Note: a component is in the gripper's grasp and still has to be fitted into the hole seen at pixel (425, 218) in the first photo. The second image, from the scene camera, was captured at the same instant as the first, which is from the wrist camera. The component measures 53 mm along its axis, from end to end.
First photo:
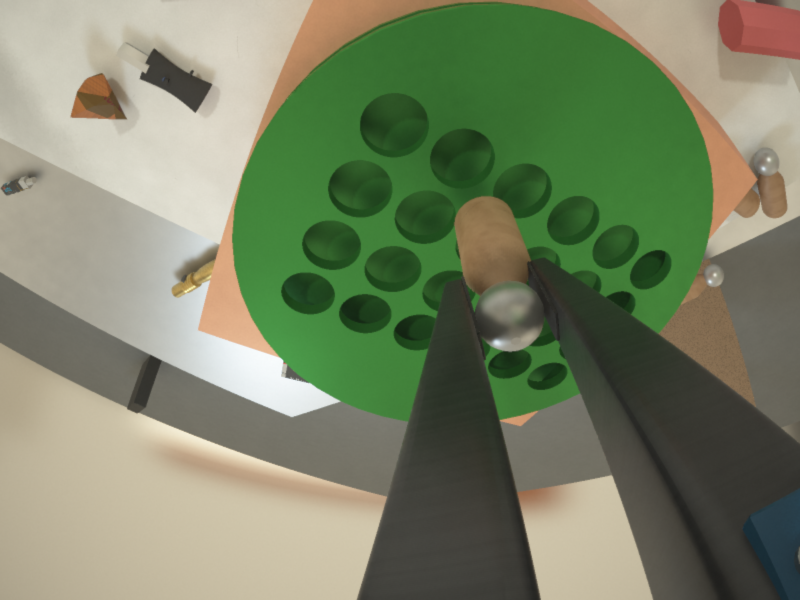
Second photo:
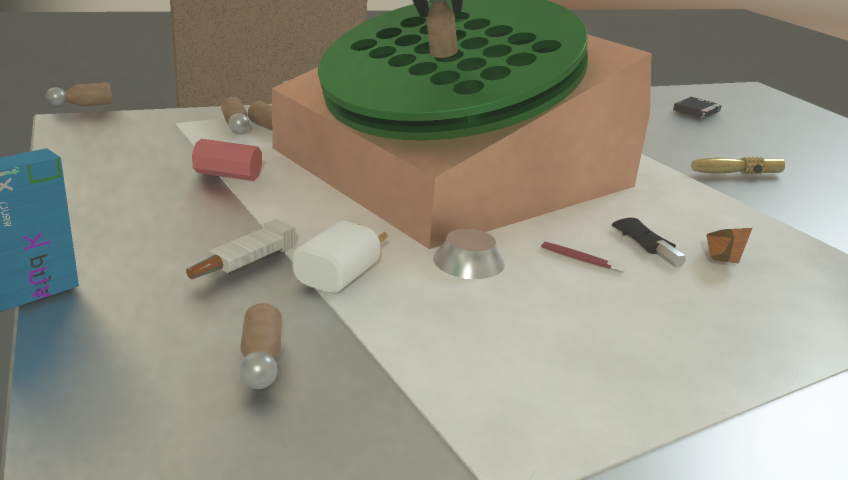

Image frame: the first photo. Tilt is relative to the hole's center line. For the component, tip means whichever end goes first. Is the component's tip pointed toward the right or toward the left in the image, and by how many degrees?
Toward the right, 2.8°
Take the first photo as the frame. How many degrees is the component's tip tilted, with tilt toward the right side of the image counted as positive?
2.8°
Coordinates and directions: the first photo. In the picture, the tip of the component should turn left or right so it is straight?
left
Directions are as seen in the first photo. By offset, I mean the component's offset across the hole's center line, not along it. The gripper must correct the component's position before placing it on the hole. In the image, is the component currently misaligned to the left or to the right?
To the right
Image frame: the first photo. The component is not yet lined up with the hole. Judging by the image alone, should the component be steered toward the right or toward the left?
Toward the left
